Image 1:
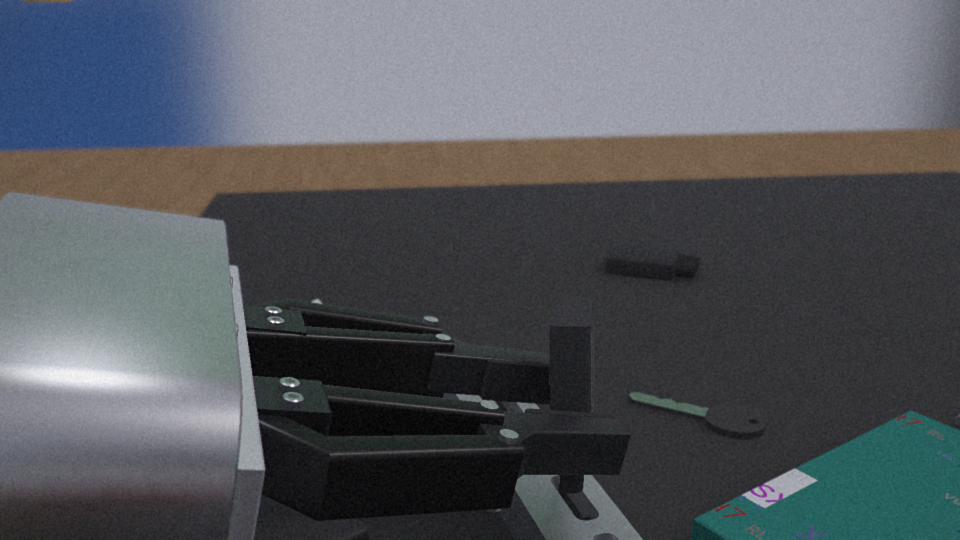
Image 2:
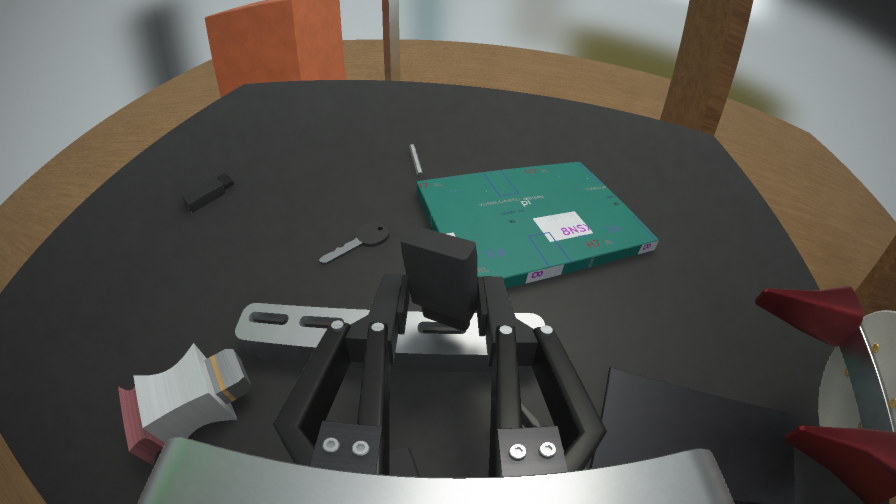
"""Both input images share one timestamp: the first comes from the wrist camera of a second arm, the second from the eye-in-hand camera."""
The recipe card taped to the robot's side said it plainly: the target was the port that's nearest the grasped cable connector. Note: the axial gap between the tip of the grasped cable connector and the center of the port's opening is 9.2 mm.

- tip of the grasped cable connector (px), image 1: (573, 473)
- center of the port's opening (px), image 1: (574, 496)
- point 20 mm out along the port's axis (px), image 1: (575, 437)
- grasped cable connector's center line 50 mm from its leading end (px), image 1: (572, 311)
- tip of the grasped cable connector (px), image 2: (446, 319)
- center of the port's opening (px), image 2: (442, 327)
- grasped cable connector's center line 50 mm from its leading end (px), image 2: (437, 242)
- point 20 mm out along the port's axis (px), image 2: (442, 303)
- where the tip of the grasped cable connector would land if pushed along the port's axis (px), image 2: (445, 330)
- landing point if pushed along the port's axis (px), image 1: (572, 500)
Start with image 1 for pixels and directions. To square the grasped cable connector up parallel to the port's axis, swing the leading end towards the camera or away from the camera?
away
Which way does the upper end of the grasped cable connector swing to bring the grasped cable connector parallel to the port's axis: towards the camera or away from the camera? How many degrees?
towards, 5°
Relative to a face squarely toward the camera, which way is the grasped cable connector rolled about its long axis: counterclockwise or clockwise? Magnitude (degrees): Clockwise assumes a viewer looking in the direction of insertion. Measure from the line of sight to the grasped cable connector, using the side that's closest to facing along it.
clockwise, 3°
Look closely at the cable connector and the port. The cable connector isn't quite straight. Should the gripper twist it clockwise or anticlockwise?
anticlockwise
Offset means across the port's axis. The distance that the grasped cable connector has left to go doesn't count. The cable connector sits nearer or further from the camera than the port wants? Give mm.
Nearer, 2.2 mm.
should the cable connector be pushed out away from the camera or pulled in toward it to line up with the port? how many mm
pushed out away from the camera, 2.2 mm
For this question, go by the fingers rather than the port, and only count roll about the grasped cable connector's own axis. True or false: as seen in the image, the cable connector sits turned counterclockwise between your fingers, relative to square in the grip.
False
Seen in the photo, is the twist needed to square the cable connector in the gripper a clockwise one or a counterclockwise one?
It's a counterclockwise twist.
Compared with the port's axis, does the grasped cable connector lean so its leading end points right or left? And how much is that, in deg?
right, 2°
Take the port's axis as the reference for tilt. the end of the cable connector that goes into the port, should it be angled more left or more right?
left
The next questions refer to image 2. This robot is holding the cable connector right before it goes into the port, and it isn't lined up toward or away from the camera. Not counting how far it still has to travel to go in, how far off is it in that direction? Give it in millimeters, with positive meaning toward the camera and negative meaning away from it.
+1.3 mm
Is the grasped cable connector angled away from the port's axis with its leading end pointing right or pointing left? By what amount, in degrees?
right, 5°
